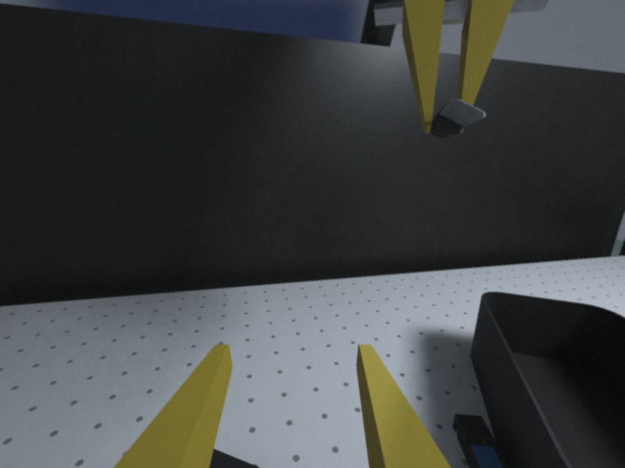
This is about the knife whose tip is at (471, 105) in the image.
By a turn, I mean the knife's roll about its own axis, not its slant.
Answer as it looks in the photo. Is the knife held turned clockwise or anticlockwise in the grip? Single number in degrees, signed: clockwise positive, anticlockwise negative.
26.0
